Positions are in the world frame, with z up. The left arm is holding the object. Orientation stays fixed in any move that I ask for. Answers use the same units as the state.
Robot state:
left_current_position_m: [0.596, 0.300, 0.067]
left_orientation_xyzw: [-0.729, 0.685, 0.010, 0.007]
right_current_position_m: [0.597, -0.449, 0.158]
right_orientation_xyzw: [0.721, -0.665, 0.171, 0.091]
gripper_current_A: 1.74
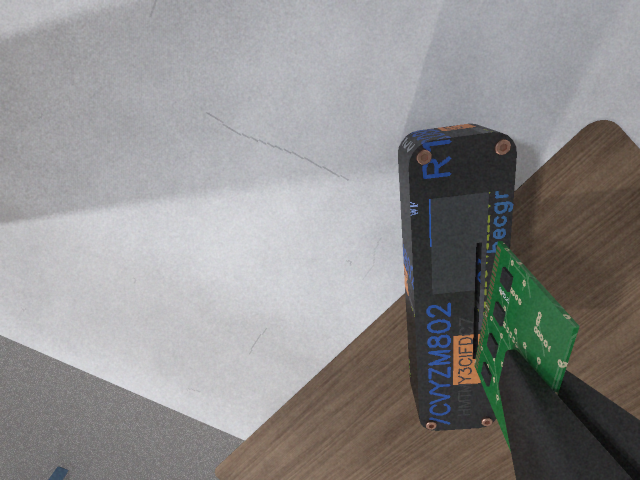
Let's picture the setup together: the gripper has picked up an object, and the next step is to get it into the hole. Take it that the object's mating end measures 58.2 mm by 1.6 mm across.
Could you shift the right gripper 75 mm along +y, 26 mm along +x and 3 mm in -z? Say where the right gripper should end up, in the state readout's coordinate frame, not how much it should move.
[0.623, -0.374, 0.155]

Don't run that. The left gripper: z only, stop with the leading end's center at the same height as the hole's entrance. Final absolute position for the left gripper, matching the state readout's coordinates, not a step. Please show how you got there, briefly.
Now at [0.596, 0.300, 0.067]
Move by [0.000, 0.000, -0.011]
x: 0.596 + 0.000 = 0.596
y: 0.300 + 0.000 = 0.300
z: 0.067 - 0.011 = 0.056
So: [0.596, 0.300, 0.056]
